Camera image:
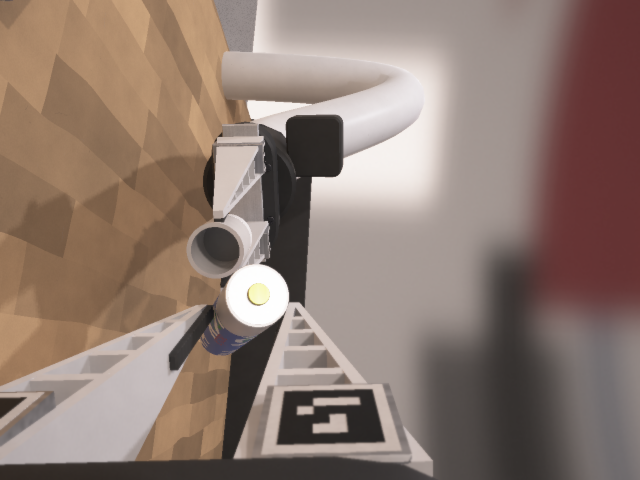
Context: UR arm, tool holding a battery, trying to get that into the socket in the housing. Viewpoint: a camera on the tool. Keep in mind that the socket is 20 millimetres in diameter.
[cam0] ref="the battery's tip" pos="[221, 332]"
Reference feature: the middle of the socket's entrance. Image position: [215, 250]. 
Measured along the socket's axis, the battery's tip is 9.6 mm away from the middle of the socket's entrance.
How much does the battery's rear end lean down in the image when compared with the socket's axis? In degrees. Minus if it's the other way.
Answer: -28.6

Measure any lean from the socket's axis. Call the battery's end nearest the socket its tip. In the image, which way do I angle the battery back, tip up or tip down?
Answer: Tip up

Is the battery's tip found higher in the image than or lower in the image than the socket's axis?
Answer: lower

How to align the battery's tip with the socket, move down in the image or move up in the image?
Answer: up

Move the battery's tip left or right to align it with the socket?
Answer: left

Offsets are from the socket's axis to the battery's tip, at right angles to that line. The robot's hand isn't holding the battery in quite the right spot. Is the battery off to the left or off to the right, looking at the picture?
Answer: It's off to the right.
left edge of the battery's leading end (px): [198, 331]
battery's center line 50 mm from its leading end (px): [247, 306]
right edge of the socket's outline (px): [239, 250]
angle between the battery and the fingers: 35.9°
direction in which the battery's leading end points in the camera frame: [-0.34, 0.34, 0.87]
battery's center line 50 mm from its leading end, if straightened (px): [194, 394]
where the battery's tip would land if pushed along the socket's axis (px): [225, 324]
